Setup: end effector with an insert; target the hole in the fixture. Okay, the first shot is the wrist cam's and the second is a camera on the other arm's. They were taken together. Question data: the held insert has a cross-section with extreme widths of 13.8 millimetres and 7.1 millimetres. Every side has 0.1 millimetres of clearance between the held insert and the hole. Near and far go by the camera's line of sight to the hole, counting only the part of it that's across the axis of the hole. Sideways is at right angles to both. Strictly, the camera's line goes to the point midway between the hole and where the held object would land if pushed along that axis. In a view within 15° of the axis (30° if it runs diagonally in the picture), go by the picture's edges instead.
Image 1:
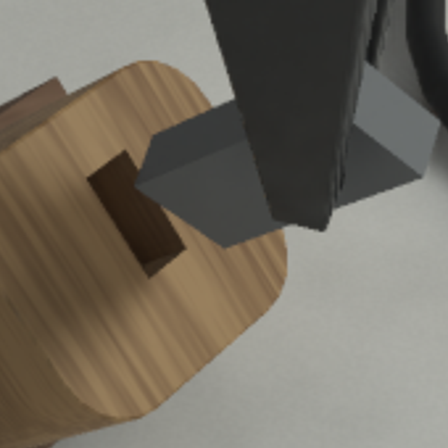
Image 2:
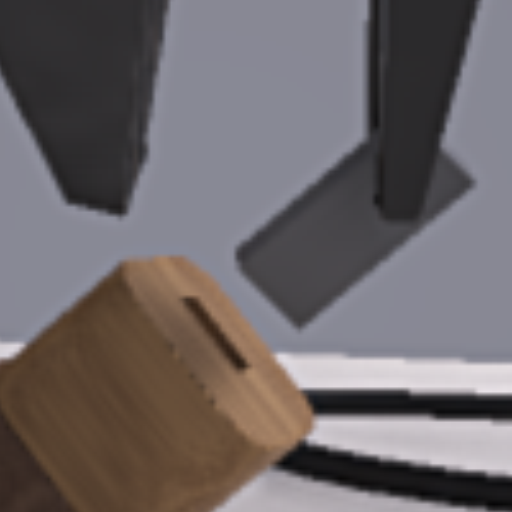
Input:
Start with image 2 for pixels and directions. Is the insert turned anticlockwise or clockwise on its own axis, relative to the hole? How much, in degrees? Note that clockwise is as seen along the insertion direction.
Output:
28° anticlockwise
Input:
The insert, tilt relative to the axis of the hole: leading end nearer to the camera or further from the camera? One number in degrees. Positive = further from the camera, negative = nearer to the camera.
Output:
0
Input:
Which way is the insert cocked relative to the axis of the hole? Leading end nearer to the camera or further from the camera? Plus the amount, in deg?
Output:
0°
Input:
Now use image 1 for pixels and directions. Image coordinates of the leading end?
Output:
(188, 192)
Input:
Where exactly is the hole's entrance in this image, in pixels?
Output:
(137, 214)
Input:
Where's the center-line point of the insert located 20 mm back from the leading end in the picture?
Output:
(299, 148)
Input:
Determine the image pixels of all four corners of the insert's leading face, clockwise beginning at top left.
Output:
(152, 135), (241, 198), (224, 249), (133, 186)
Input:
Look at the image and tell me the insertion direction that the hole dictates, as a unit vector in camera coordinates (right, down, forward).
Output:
[-0.65, 0.12, 0.75]
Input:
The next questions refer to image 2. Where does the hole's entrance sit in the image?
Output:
(216, 333)
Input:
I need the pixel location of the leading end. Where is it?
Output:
(267, 289)
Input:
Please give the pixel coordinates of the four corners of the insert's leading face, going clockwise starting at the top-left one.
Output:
(235, 249), (296, 310), (299, 330), (237, 268)
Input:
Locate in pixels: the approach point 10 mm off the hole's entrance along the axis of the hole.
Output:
(265, 292)
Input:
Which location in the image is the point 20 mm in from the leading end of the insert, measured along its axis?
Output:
(369, 204)
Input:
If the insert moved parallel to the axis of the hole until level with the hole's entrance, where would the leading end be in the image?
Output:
(215, 333)
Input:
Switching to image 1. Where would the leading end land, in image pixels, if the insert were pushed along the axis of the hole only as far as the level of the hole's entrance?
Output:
(137, 213)
